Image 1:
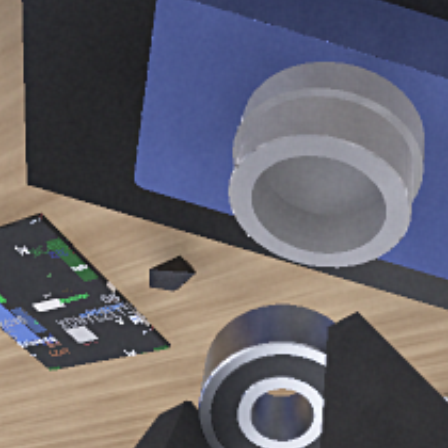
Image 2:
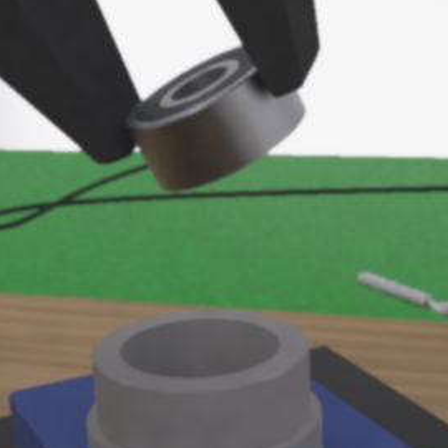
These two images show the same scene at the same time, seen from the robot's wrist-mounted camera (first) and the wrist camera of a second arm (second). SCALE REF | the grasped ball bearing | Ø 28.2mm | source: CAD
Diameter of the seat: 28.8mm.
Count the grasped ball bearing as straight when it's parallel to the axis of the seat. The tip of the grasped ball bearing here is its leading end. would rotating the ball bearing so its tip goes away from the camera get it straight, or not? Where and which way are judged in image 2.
no
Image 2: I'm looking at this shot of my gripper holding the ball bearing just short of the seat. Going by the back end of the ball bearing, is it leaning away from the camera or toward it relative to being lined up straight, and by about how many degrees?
Toward the camera, 6.1°
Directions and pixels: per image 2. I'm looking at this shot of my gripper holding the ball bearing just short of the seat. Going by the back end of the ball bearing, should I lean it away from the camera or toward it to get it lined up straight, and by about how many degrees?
Away from the camera, 6.1°
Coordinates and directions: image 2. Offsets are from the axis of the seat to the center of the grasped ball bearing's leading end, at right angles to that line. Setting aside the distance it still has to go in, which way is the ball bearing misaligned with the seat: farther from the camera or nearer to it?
Farther
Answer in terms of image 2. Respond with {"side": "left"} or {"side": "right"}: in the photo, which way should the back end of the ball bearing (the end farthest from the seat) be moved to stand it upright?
{"side": "right"}
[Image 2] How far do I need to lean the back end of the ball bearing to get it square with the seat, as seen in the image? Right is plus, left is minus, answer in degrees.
24.1°
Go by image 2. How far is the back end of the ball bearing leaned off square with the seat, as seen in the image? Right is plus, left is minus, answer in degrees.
-24.1°
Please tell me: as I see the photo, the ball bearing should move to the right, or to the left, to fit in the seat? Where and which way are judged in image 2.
To the left
